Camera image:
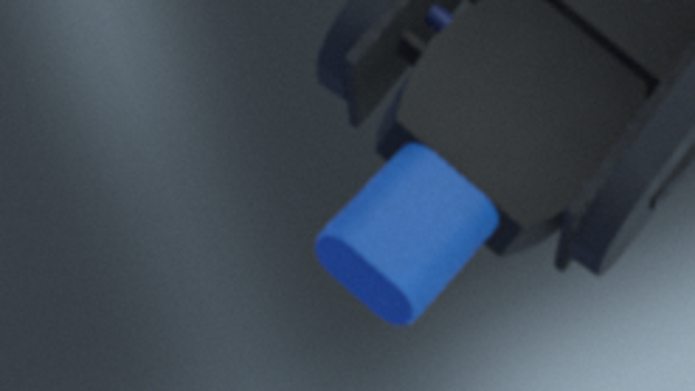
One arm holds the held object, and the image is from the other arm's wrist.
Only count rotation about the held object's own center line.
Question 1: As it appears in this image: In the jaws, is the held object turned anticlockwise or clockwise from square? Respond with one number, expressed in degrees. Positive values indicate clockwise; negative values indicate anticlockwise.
10
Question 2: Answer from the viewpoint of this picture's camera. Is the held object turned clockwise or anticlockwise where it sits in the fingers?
clockwise
